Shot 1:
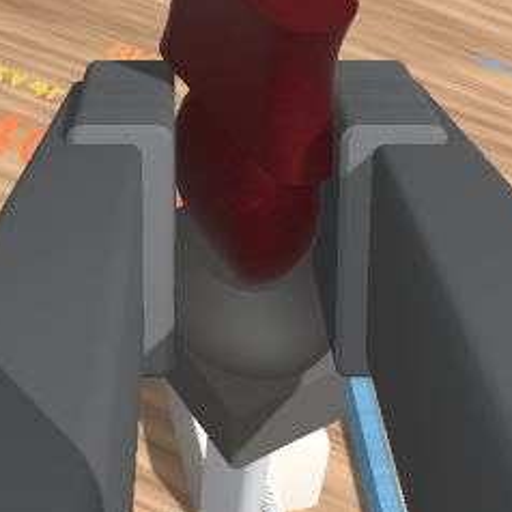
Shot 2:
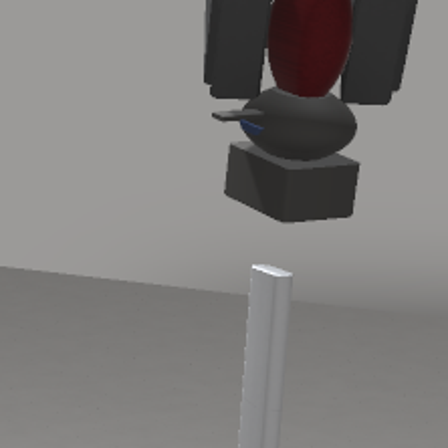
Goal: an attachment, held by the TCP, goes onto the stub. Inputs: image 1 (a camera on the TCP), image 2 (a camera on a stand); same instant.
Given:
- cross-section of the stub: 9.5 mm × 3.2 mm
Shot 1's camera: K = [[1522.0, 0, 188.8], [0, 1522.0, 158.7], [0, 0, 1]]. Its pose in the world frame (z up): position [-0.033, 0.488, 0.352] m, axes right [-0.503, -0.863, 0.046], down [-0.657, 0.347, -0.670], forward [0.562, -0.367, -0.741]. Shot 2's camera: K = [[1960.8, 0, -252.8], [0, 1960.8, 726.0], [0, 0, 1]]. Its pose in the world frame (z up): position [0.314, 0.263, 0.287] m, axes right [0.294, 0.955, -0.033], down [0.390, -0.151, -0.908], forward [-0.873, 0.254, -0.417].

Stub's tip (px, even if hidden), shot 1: (246, 381)
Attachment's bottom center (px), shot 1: (238, 374)
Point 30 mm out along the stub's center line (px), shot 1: (271, 192)
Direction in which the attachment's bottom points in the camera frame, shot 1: [0.00, 0.72, 0.69]
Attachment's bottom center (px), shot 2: (286, 205)
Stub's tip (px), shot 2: (272, 270)
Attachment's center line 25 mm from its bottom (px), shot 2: (307, 42)
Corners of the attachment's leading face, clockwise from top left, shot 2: (221, 194), (290, 188), (354, 217), (282, 224)
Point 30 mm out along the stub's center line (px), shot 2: (287, 73)
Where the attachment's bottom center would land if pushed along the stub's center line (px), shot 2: (282, 263)
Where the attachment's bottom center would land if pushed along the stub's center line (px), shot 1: (231, 426)

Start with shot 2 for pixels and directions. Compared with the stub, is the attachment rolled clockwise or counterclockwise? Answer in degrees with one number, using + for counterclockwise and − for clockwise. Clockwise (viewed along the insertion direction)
0

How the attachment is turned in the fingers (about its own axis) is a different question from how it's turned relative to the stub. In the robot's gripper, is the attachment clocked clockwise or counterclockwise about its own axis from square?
Counterclockwise

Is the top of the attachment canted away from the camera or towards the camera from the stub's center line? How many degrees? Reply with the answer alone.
Towards, 4°

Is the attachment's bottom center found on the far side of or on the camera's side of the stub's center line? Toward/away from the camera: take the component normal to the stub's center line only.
Far side

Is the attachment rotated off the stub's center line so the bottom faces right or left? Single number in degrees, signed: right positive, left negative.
-3

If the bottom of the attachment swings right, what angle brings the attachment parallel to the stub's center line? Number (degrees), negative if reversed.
+3

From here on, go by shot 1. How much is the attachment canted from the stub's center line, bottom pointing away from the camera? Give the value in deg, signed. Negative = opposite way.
-4

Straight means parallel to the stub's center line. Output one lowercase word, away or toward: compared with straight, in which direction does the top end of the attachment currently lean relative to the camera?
away

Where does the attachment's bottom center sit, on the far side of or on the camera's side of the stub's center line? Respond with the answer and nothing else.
Camera's side

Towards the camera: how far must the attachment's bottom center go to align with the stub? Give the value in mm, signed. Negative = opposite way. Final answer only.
-5.5
